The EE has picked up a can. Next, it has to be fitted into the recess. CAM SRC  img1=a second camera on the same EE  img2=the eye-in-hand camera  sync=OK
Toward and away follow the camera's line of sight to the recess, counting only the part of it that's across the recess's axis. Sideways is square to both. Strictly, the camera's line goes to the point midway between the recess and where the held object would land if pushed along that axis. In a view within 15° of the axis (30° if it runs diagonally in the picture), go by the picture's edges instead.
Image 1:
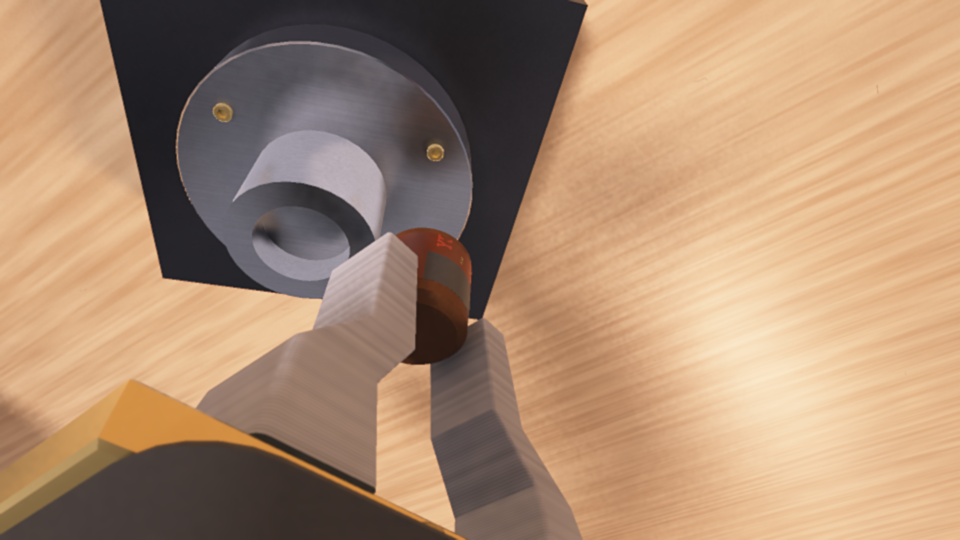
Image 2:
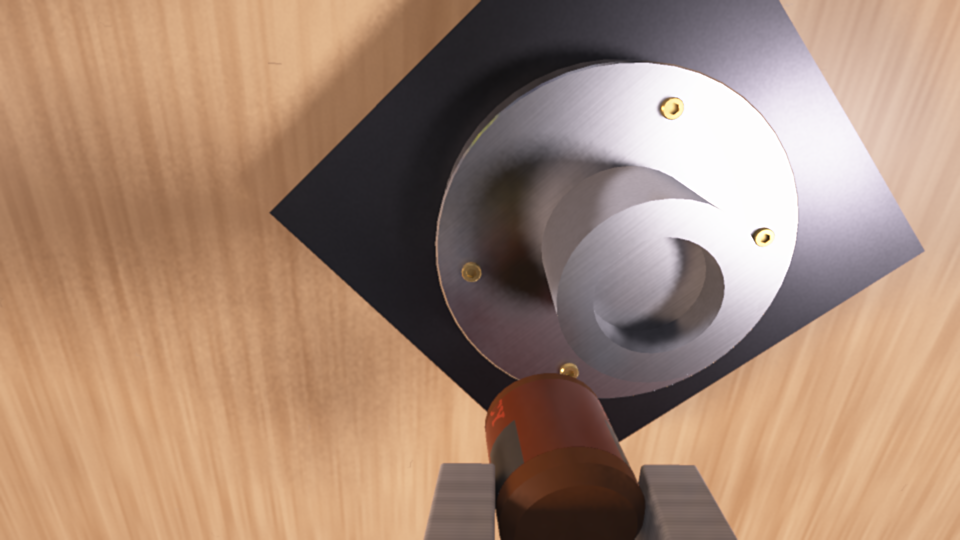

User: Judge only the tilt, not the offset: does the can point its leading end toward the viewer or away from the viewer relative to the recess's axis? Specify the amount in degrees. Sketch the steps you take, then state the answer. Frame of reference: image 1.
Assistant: If it were straight, the can would be seen about 40° from end-on
It's seen about 37° from end-on
Its tail end leans 40 - 37 = 3° toward the viewer, so its leading end points away from the viewer
Answer: 3 deg away
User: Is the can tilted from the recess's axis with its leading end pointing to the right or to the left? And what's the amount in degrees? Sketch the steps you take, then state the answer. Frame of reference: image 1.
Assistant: Leading end at [426, 261]
20 mm back along its center line: [416, 317]
If it were straight, that would be at [423, 321]
The difference has a component of 7.6 px to the left
At about 4.75 px/mm, that's 7.6 / 4.75 = 1.6 mm
Its tail end leans asin(1.6 / 20) = 5° that way, so its leading end points to the right
Answer: 5 deg right
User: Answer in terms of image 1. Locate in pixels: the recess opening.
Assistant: [301, 245]
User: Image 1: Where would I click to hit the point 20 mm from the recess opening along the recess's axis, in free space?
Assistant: [280, 304]
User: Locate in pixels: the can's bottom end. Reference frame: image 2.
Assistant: [541, 415]
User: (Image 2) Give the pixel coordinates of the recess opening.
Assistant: [658, 298]
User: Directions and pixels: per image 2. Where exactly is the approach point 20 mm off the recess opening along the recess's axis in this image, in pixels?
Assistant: [704, 363]
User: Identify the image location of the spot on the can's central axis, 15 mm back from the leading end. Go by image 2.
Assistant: [559, 477]
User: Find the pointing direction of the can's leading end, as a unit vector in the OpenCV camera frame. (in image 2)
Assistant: [-0.08, -0.39, 0.92]
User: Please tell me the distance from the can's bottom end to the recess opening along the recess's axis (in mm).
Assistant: 3.5
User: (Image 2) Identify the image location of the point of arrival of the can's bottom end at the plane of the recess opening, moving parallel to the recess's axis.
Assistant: [539, 403]
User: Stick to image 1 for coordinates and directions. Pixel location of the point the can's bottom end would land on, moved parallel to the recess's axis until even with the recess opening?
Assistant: [427, 251]
